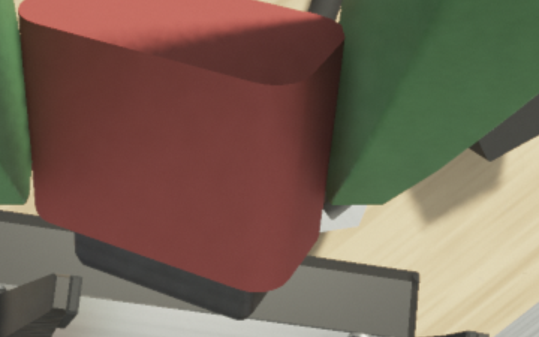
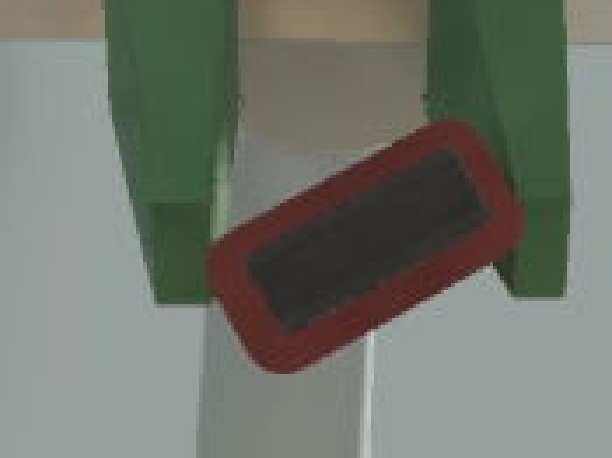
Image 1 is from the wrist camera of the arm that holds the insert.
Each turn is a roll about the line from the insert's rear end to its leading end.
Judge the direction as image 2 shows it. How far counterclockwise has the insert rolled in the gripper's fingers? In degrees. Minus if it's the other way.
28.2
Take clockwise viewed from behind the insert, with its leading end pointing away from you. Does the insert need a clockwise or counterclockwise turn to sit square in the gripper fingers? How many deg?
28.2 degrees counterclockwise
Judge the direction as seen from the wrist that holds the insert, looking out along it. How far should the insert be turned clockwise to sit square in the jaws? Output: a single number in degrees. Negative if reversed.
-28.2
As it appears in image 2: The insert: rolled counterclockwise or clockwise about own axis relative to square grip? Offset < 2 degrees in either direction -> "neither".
counterclockwise
